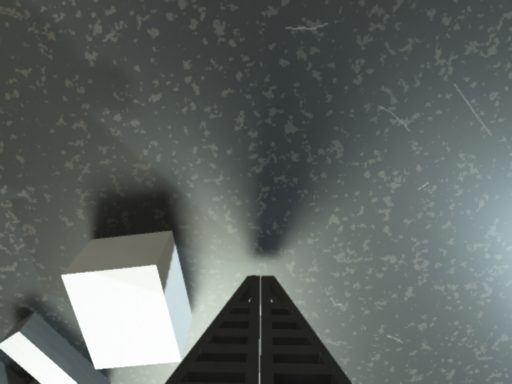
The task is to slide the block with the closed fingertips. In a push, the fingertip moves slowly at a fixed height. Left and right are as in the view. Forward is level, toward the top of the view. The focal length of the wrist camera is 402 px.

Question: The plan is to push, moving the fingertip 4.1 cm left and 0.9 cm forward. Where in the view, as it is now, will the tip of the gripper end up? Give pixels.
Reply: (134, 256)

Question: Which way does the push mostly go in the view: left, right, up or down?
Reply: left

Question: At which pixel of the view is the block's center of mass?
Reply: (134, 298)

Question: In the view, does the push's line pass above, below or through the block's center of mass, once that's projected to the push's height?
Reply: Above it

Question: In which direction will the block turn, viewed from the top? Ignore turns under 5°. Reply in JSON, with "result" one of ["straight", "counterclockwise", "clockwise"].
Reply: {"result": "counterclockwise"}

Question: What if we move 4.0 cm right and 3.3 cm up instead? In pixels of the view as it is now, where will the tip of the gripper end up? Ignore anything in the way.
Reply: (418, 357)

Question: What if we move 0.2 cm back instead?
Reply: (260, 285)

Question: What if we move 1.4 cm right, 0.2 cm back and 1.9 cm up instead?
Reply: (309, 325)
